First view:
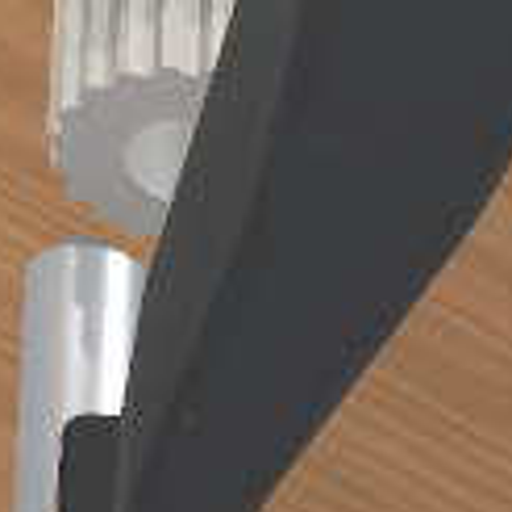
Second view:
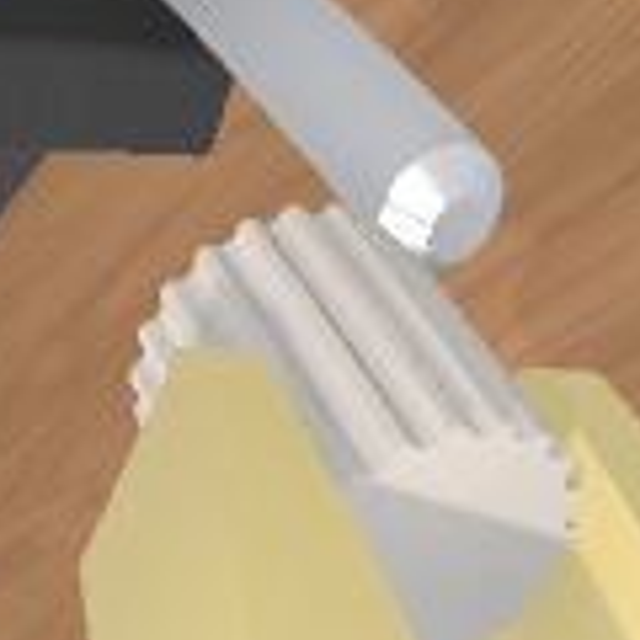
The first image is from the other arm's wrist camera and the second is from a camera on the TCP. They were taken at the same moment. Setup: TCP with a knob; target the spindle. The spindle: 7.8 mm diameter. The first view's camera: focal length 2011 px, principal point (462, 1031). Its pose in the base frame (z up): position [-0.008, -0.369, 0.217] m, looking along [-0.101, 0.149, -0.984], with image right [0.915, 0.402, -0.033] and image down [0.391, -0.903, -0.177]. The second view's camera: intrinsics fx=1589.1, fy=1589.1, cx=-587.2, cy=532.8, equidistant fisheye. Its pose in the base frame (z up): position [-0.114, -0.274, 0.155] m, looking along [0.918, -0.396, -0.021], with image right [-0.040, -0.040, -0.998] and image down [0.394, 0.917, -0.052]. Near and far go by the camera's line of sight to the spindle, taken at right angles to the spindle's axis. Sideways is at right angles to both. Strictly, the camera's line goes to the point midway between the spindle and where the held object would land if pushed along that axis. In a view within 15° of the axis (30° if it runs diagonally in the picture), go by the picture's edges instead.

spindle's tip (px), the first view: (90, 255)
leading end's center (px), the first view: (193, 164)
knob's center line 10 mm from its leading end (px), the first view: (198, 13)
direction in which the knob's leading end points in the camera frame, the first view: [0.00, 0.98, -0.21]
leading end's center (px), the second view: (279, 344)
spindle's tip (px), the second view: (460, 229)
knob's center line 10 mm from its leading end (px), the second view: (363, 475)
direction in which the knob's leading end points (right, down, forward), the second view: [-0.01, -0.68, 0.73]
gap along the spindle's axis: 0.2 mm
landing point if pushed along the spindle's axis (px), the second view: (277, 341)
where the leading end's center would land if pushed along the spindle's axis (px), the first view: (193, 167)
